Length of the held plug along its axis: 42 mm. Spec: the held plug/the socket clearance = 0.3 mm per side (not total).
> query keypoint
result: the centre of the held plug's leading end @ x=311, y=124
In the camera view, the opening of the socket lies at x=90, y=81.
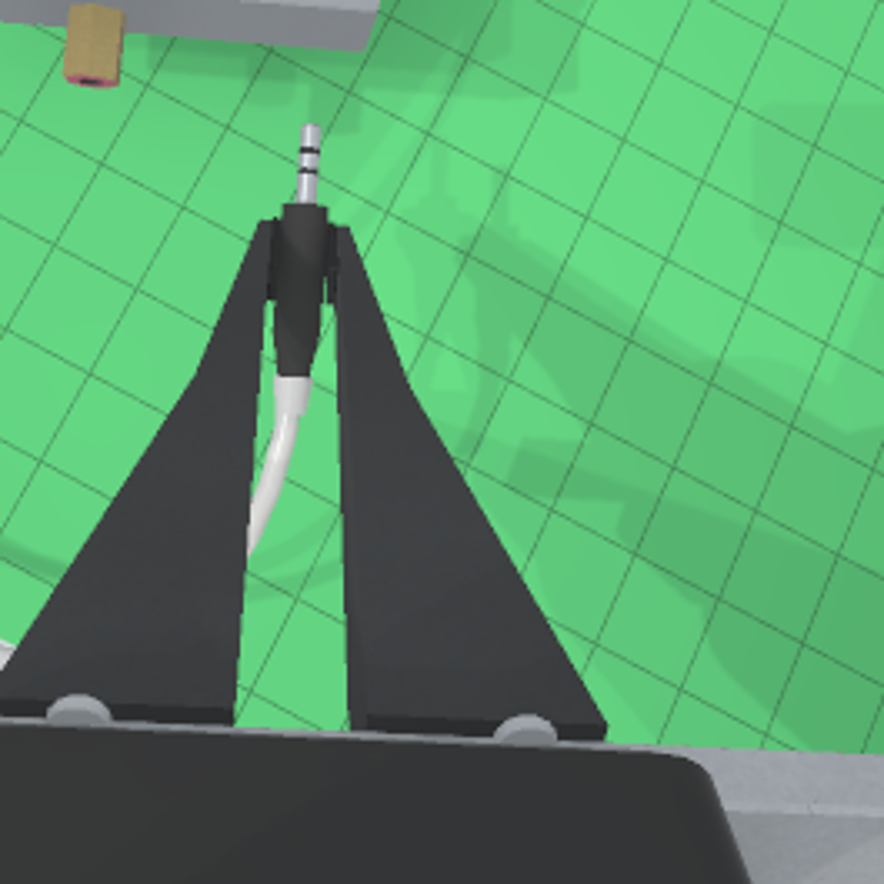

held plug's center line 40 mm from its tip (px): x=294, y=363
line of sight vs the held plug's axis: 79°
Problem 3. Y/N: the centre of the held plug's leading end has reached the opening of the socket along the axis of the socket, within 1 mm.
no
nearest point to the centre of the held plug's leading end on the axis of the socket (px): x=87, y=109
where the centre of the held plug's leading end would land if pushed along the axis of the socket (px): x=313, y=97
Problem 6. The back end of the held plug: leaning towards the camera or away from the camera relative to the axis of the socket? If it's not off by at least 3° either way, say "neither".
neither
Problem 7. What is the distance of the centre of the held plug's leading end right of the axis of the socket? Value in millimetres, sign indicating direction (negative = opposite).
37.7
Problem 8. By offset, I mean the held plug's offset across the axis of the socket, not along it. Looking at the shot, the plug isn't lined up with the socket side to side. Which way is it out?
Right
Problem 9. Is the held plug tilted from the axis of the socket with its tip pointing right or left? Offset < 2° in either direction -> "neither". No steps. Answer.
neither
